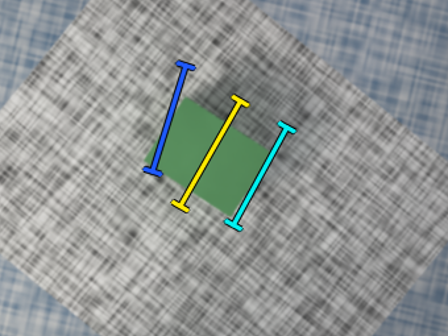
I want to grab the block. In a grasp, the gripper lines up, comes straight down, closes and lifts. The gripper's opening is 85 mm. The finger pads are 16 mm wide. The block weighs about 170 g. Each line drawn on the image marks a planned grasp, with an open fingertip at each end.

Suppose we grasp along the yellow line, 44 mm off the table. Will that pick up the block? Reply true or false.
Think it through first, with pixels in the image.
Open fingertips: [180, 206] and [240, 101]
Way in: clear.
The fingers overlap it by 4 mm from their tips.
Width at the pads: 53 mm
Once gripped, the pads press on it head-on.
Weight: about 170 g
Center of mass: [208, 153], 1 mm horizontally from the middle of where it's gripped
The pads can hold that.
Answer: true
